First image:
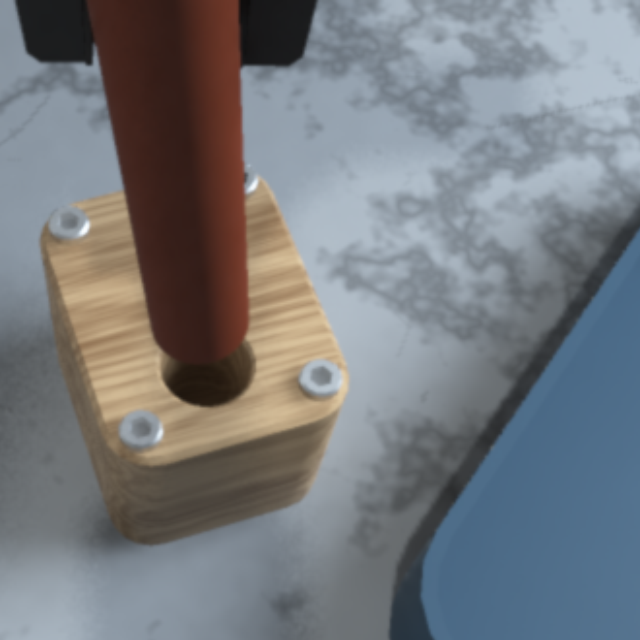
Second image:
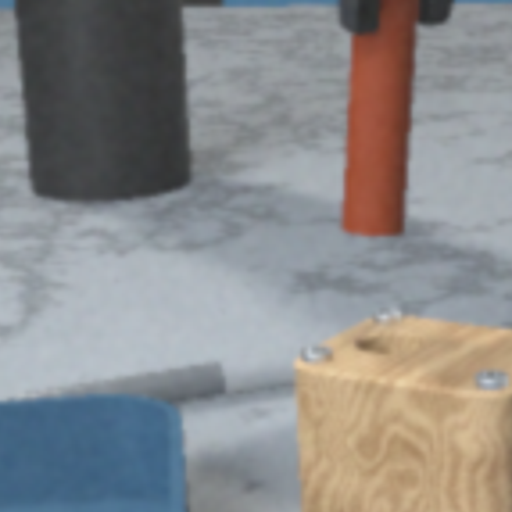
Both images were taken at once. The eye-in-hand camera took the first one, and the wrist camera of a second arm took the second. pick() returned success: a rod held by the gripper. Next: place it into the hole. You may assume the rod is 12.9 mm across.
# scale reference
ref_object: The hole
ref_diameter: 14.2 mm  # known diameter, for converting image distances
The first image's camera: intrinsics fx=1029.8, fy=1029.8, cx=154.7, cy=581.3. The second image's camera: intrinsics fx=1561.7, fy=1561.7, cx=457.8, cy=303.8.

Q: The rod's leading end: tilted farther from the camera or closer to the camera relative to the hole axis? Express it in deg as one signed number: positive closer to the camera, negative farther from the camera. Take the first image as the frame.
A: 0
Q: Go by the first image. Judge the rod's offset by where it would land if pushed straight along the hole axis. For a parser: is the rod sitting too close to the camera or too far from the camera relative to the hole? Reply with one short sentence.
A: It is too close to the camera.
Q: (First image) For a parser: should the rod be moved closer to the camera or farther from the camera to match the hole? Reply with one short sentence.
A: It should be moved farther from the camera.
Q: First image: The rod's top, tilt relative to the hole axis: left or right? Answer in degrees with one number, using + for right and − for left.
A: -6
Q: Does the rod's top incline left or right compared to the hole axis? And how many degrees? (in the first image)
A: 6° left
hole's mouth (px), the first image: [205, 364]
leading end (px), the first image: [199, 321]
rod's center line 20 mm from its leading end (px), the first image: [188, 220]
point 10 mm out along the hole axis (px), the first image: [209, 328]
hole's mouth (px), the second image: [391, 342]
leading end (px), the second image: [372, 230]
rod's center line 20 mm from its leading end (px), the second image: [378, 133]
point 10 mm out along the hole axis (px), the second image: [389, 295]
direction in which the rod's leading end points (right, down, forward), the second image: [-0.07, 0.98, 0.21]
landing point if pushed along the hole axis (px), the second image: [376, 333]
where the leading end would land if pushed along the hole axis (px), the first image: [193, 402]
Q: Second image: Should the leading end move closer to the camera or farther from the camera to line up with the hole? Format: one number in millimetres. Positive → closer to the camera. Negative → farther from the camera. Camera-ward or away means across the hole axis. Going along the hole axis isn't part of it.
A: 6.2
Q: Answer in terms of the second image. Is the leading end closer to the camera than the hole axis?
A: no
